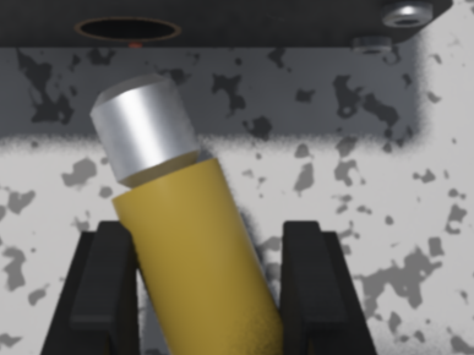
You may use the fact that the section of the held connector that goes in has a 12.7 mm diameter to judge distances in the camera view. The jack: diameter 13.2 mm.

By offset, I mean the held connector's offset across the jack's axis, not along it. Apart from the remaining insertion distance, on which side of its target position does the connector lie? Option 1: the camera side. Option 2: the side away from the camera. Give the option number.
2
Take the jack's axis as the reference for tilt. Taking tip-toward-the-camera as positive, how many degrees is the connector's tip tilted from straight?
-3 degrees
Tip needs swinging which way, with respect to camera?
Toward the camera.
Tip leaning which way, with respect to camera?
Away from the camera.
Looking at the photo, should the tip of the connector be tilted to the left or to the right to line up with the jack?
To the right.
